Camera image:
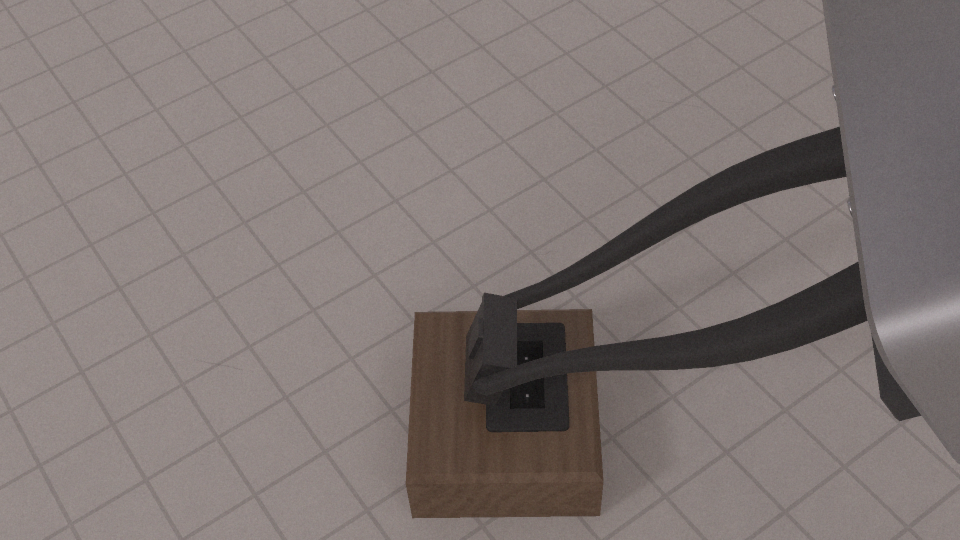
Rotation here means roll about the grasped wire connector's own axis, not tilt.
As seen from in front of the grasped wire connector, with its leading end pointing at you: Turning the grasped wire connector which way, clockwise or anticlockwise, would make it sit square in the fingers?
Anticlockwise
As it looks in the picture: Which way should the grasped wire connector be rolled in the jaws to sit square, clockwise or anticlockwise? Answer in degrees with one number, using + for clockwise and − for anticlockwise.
6
